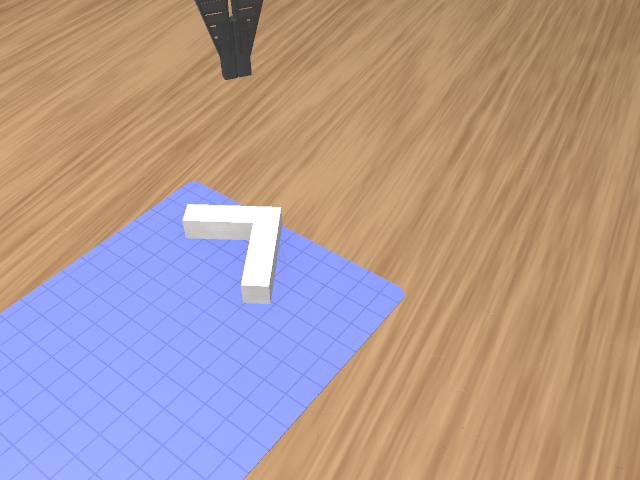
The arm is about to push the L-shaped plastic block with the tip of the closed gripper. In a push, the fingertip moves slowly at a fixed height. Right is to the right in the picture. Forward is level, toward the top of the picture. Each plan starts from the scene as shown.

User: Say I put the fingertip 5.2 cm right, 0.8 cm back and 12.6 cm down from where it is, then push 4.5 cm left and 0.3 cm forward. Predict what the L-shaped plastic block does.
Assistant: It slides, and turns counterclockwise by about 25° (seen from above).

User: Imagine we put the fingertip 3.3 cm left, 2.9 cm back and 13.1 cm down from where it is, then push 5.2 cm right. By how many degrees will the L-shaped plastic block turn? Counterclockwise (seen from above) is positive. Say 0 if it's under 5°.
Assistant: 0

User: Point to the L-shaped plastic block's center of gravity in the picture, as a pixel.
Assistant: (246, 240)

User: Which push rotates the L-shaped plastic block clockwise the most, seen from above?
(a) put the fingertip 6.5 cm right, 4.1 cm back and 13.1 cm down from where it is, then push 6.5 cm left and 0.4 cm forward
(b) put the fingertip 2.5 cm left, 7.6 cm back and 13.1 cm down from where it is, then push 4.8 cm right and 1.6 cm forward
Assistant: (a)

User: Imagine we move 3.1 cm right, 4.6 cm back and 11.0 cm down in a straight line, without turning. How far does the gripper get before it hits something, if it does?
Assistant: All the way

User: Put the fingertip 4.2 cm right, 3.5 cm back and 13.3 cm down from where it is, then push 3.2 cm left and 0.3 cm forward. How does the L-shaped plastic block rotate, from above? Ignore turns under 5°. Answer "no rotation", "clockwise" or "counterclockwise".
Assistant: no rotation

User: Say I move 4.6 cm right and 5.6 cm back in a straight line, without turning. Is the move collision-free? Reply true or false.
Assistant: true
